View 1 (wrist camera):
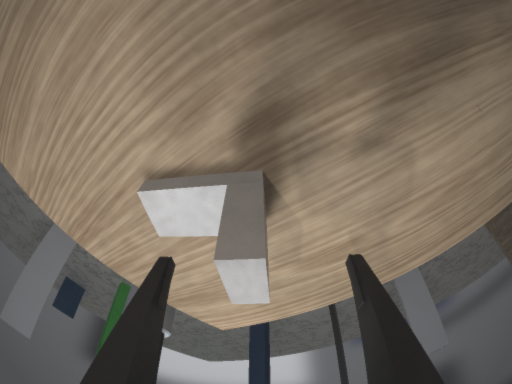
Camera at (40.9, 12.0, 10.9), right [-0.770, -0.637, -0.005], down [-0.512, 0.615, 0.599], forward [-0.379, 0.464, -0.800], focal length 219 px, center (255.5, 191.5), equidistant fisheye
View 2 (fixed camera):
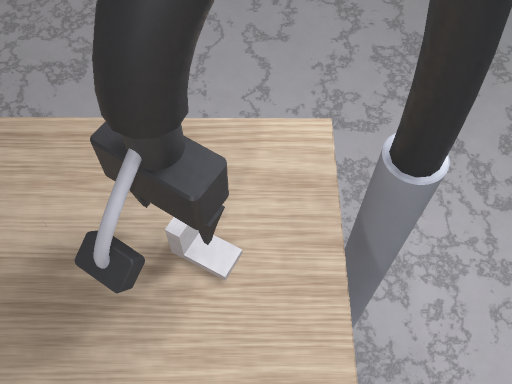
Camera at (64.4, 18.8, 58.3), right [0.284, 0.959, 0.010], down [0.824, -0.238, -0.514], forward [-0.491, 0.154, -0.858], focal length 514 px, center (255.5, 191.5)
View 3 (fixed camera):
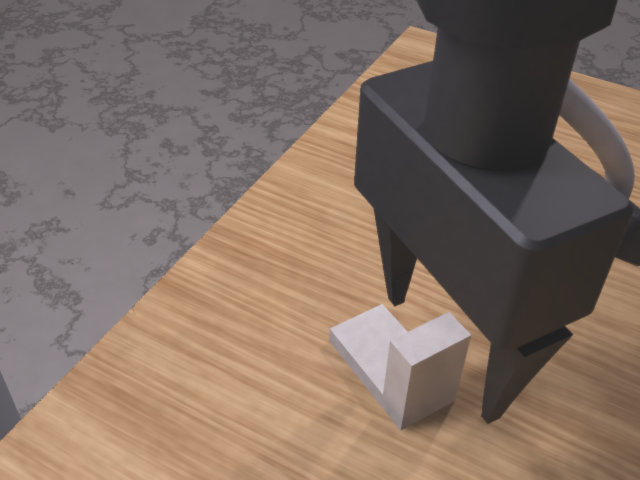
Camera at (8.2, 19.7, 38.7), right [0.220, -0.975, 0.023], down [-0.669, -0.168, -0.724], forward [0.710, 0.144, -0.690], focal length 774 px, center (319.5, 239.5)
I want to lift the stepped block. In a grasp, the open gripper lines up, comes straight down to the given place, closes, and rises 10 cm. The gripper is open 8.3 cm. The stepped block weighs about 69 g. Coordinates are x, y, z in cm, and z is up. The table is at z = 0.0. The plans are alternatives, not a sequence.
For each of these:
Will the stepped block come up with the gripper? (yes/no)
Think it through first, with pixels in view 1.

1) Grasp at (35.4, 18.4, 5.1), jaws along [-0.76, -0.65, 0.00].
Open fingertips: (173, 260) and (346, 258)
Their height above the table: 5.1 cm
Way in: clear.
The fingers overlap it by 1.0 cm from their tips.
Width at the pads: 1.9 cm
Once gripped, the pads press on it head-on.
Weight: about 69 g
Center of mass: (223, 223), 1.4 cm horizontally from the middle of where it's gripped
The pads can hold that.
Answer: yes

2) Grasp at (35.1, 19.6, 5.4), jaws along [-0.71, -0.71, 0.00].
Open fingertips: (170, 280) and (332, 274)
Their height above the table: 5.4 cm
Way in: clear.
The fingers overlap it by 0.7 cm from their tips.
Width at the pads: 1.8 cm
Once gripped, the pads press on it head-on.
Weight: about 69 g
Center of mass: (223, 223), 1.7 cm horizontally from the middle of where it's gripped
The pads can hold that.
Answer: yes

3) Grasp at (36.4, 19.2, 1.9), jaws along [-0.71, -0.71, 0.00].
Open fingertips: (169, 217) and (310, 208)
Their height above the table: 1.9 cm
Way in: clear.
The fingers overlap it by 4.3 cm from their tips.
Width at the pads: 1.9 cm
Once gripped, the pads press on it head-on.
Weight: about 69 g
Center of mass: (223, 223), 1.5 cm horizontally from the middle of where it's gripped
The pads can hold that.
Answer: yes

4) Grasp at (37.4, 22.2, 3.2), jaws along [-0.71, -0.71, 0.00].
Open fingertips: (134, 250) and (261, 249)
Their height above the table: 3.2 cm
Way in: a finger hits the stepped block at (263, 291).
Answer: no

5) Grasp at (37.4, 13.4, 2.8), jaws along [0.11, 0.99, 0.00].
Open fingertips: (231, 193) and (380, 74)
Their height above the table: 2.8 cm
Way in: a finger hits the stepped block at (220, 260).
Answer: no
